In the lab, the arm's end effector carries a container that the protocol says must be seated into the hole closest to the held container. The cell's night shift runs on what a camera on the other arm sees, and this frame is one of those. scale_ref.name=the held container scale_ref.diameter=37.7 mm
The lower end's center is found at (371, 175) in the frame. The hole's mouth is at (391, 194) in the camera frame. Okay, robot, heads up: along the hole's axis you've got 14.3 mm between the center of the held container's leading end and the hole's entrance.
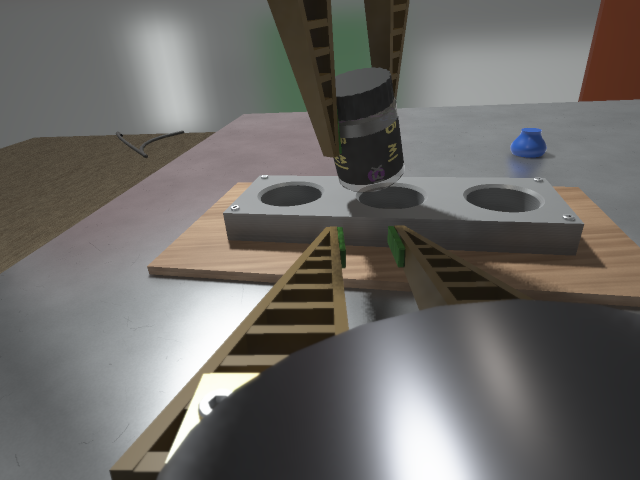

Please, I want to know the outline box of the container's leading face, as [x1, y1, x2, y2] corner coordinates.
[342, 160, 401, 192]
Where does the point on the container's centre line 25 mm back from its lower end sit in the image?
(364, 136)
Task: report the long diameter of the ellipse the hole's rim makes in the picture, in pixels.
65
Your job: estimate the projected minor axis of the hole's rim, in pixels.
24
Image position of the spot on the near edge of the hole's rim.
(391, 207)
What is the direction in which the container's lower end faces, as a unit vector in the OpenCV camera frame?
[0.24, 0.76, 0.61]
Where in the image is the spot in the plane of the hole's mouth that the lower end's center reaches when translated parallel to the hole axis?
(371, 199)
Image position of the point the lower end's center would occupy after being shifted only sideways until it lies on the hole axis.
(391, 171)
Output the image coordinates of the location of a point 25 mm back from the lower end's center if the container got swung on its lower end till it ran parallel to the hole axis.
(371, 132)
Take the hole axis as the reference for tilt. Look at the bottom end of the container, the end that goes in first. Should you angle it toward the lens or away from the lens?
toward
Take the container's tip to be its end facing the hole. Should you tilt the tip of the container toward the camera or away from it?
toward
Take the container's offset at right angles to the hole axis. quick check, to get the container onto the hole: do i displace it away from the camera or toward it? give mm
away from the camera, 6.6 mm
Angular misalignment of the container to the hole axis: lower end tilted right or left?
Right
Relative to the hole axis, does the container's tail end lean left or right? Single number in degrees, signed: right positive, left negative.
-8.6
